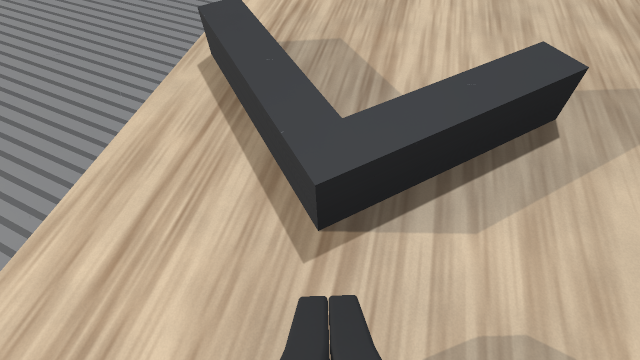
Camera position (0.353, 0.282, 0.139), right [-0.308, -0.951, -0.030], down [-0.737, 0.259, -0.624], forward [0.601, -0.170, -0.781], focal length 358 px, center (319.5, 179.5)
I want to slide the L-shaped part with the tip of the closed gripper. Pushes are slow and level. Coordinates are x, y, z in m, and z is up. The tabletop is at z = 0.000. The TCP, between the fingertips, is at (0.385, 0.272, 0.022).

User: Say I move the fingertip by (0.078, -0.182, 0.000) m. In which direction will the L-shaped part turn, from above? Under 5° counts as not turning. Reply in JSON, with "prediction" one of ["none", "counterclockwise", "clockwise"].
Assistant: {"prediction": "none"}
